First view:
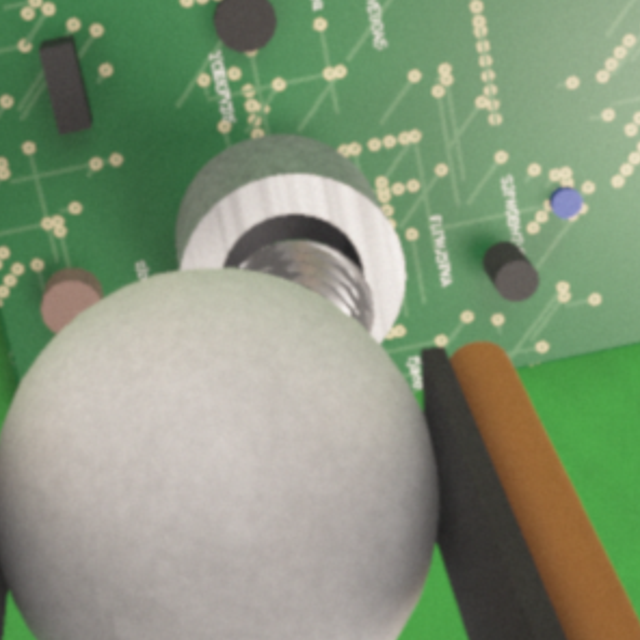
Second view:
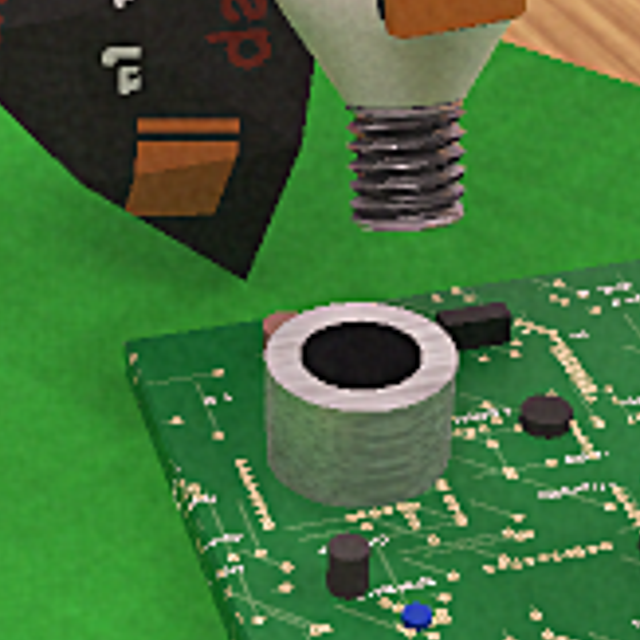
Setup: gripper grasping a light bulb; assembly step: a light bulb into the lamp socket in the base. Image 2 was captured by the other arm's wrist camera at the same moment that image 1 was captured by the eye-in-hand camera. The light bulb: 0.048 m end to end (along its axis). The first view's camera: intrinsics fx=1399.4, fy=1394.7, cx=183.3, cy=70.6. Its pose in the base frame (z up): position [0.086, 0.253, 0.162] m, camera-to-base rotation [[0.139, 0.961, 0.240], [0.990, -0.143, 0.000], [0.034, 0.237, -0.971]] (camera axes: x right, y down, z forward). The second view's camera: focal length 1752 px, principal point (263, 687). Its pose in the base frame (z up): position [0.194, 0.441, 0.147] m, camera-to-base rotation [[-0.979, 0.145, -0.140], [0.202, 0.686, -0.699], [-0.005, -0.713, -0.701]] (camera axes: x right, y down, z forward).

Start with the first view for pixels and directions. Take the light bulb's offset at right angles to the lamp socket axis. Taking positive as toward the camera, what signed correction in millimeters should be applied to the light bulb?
-5.2 mm
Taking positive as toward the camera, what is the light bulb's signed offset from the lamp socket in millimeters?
+5.2 mm
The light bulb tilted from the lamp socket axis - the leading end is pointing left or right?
right
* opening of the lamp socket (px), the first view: (292, 281)
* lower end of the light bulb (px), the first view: (303, 305)
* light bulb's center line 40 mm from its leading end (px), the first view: (185, 550)
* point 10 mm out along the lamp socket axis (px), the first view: (303, 319)
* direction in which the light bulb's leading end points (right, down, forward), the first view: [0.28, -0.26, 0.92]
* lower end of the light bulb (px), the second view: (407, 220)
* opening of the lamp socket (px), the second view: (361, 354)
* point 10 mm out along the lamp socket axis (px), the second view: (364, 285)
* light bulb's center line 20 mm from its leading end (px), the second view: (404, 43)
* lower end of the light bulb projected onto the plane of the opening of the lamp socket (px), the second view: (400, 348)
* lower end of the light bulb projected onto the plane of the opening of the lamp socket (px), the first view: (283, 237)
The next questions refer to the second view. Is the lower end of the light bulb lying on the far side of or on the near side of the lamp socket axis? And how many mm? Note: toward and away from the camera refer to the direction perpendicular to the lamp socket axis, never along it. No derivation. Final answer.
far side, 1.7 mm
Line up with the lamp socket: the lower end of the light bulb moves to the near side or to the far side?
near side
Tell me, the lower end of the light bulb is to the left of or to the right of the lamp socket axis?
right
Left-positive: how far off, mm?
-4.9 mm
